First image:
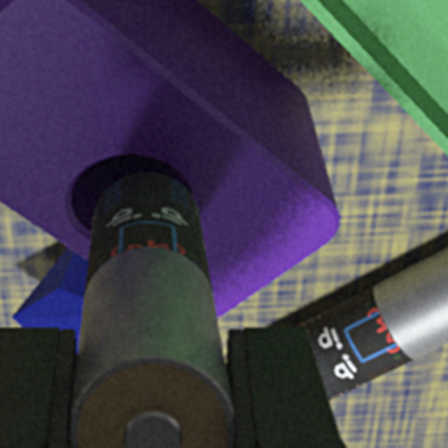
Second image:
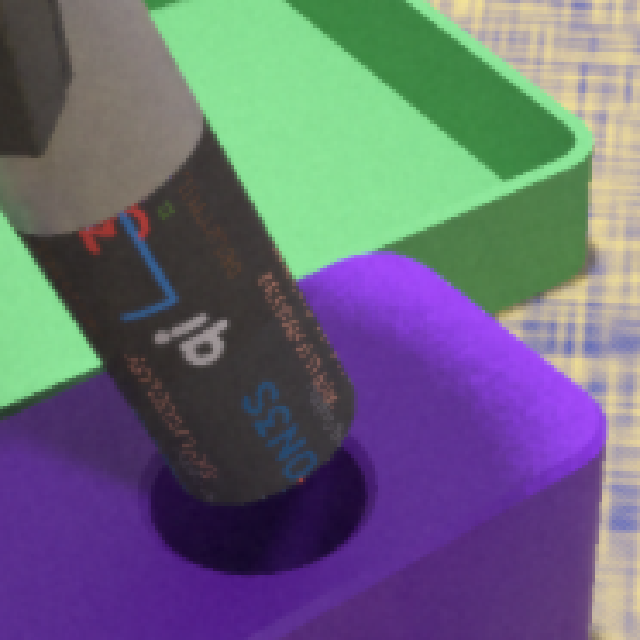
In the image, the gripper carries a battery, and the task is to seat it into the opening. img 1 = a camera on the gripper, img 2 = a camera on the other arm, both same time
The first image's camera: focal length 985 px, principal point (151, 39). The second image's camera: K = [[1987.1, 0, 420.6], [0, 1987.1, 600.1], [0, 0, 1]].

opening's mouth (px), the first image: (129, 203)
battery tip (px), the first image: (146, 222)
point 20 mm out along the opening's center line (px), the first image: (130, 278)
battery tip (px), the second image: (267, 434)
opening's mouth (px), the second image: (257, 488)
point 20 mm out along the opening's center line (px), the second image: (244, 342)
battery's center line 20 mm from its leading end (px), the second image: (181, 291)
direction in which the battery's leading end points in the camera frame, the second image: [0.37, 0.65, 0.66]
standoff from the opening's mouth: 4.8 mm
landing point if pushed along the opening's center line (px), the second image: (270, 468)
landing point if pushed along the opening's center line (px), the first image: (145, 206)
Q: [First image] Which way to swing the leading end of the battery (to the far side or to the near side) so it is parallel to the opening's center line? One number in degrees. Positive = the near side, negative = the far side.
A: 22
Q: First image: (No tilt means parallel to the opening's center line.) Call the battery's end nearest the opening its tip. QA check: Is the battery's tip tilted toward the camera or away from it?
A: The tip is tilted 22° away from the camera.
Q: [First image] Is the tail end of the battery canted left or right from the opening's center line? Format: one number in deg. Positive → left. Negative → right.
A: 1
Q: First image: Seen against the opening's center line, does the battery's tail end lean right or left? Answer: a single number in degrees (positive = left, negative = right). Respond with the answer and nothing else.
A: 1
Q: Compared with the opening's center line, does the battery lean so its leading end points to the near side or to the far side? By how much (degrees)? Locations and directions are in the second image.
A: 5° to the near side
